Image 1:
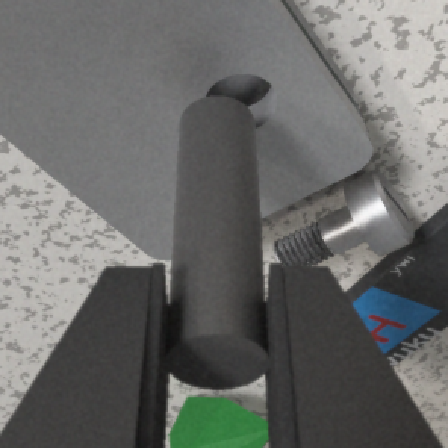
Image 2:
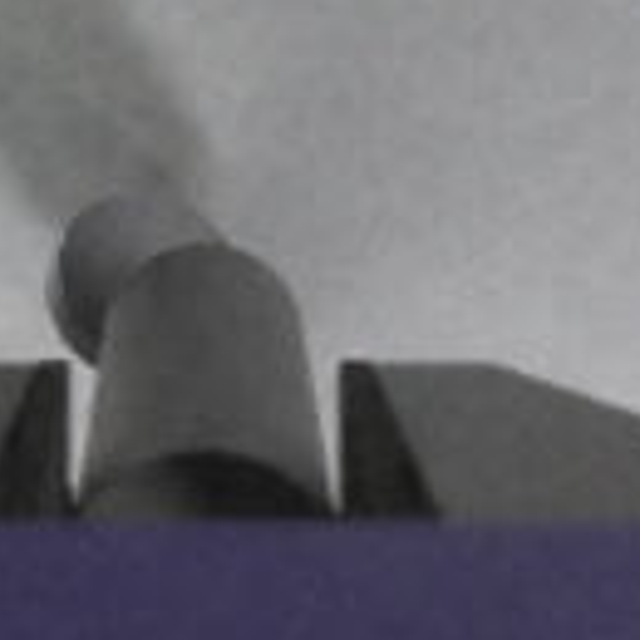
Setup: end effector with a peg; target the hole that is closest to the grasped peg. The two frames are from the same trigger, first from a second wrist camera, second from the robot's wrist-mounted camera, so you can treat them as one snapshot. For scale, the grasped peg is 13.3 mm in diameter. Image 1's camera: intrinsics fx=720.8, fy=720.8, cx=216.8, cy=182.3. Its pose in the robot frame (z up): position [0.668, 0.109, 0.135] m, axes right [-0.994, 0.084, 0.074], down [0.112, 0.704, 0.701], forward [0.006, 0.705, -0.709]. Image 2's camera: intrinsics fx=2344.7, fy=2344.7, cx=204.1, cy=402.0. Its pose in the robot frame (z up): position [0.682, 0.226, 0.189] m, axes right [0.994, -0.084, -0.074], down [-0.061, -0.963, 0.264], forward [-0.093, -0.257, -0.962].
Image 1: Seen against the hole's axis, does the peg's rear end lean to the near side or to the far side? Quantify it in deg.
Near side, 1°
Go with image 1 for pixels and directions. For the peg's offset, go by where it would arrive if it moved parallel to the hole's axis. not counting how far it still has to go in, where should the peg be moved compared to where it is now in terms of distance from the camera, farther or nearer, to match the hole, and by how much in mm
farther, 2.3 mm
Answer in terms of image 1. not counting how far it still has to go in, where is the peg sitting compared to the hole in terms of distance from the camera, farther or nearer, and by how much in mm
nearer, 2.3 mm
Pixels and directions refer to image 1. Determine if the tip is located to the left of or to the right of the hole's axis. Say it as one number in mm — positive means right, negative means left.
-4.7
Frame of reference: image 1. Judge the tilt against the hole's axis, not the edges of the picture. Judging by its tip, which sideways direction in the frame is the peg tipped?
Right
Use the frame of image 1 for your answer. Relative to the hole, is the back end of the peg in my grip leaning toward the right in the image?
No
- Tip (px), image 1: [217, 126]
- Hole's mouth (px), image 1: [240, 104]
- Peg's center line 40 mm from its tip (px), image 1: [217, 319]
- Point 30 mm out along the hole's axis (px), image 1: [259, 225]
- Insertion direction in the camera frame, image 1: [-0.07, -0.70, 0.71]
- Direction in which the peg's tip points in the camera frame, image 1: [0.00, -0.70, 0.71]
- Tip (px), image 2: [204, 341]
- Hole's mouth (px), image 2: [142, 288]
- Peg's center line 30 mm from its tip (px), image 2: [204, 477]
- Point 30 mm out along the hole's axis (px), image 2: [89, 403]
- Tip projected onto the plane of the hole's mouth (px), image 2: [213, 314]
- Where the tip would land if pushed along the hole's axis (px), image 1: [214, 97]
